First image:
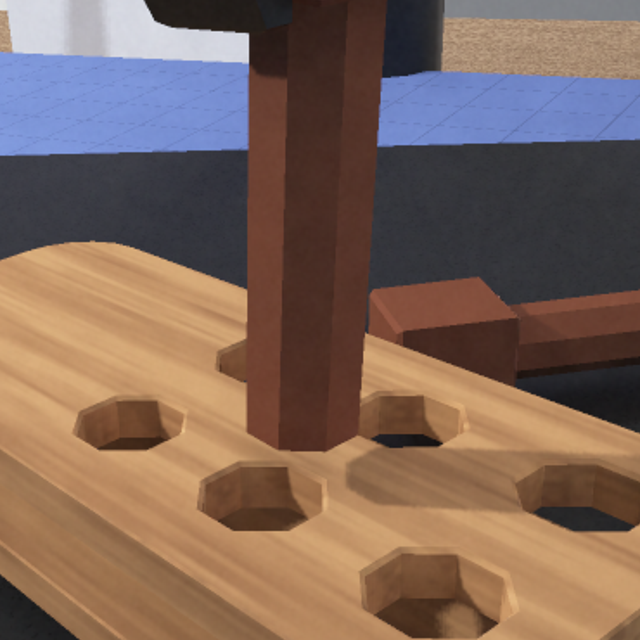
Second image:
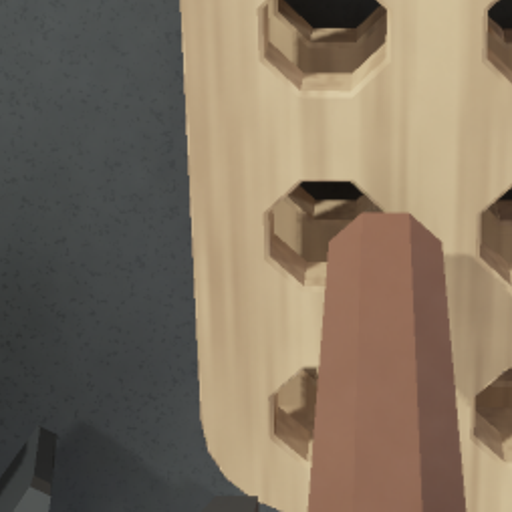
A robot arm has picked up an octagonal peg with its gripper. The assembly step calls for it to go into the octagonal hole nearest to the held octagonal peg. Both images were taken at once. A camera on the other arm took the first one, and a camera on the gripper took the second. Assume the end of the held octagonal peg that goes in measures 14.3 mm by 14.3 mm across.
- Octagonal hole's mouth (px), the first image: [262, 494]
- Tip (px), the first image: [301, 421]
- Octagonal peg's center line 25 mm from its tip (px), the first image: [307, 244]
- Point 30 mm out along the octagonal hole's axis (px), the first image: [254, 281]
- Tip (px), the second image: [385, 262]
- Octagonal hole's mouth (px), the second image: [326, 237]
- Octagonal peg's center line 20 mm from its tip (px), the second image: [385, 359]
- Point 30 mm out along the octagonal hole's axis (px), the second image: [313, 366]
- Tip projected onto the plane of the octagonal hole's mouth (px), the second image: [385, 234]
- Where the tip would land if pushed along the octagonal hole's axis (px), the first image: [302, 470]
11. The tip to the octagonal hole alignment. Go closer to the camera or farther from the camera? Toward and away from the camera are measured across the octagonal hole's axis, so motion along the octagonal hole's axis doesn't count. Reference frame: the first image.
Closer
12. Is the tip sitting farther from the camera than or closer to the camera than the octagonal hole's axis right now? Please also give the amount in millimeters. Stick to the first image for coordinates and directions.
5.7 mm farther
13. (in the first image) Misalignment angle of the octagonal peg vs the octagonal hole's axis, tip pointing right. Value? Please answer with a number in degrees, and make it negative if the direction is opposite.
-3
